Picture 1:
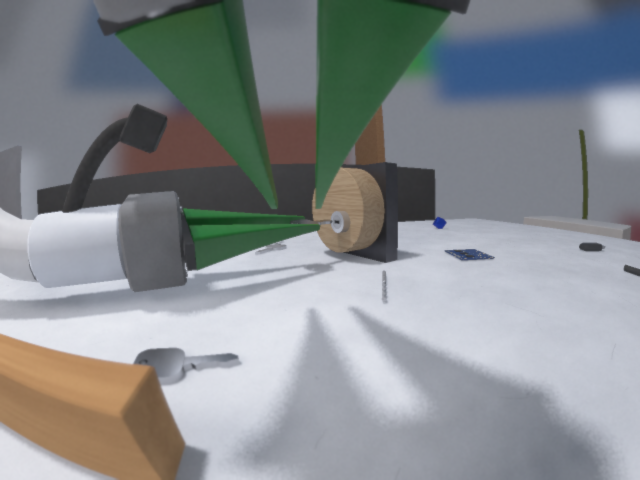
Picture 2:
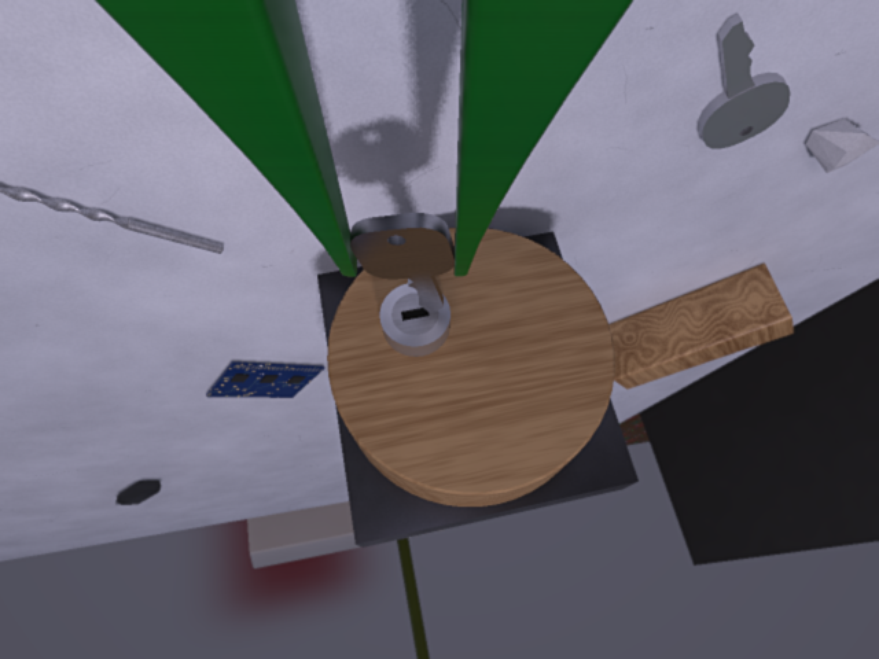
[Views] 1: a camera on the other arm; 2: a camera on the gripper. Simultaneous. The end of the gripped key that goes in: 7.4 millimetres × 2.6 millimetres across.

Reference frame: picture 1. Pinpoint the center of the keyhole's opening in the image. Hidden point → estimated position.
(336, 222)

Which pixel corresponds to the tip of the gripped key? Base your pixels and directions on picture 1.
(331, 221)

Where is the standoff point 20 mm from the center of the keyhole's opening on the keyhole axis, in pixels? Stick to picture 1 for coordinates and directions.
(318, 223)

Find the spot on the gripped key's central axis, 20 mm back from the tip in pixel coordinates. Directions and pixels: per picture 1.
(315, 223)

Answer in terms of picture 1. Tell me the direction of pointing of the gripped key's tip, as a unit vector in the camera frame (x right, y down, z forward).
[0.74, -0.13, 0.66]

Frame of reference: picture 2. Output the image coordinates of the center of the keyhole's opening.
(415, 313)

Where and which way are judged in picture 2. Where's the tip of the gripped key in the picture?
(432, 307)

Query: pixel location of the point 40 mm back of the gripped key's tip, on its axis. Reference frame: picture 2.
(396, 232)

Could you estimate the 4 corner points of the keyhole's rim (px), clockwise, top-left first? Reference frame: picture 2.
(400, 311), (427, 306), (429, 316), (402, 321)

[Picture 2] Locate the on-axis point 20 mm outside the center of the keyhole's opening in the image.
(411, 279)

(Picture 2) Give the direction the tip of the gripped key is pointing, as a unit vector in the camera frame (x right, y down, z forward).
[0.18, 0.37, 0.91]

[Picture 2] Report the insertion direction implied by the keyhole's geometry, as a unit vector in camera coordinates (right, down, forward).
[0.00, 0.40, 0.92]

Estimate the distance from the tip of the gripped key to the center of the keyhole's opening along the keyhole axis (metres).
0.0026 m

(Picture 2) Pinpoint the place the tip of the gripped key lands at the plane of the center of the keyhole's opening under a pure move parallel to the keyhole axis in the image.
(433, 311)

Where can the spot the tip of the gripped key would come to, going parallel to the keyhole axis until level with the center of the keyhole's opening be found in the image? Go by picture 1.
(333, 221)

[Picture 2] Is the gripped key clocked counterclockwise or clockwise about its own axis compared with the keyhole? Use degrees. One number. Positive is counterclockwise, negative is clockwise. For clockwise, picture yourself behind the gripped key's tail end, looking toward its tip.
-12.0

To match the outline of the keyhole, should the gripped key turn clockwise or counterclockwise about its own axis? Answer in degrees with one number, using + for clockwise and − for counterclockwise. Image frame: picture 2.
-12.0

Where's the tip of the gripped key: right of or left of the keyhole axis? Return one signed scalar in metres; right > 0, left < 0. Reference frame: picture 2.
+0.0051

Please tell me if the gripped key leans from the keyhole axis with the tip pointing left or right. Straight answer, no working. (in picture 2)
right

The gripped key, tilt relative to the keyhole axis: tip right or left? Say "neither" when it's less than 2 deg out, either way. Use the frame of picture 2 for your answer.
right

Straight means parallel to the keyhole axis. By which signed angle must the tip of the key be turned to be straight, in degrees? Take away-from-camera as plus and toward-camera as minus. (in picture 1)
-10.4°

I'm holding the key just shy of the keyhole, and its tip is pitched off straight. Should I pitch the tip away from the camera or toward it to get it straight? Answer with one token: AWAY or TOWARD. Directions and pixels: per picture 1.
TOWARD

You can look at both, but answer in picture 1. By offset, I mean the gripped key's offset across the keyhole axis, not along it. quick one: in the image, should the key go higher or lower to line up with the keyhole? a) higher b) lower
b

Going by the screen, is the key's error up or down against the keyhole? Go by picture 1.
The error is up on the screen.
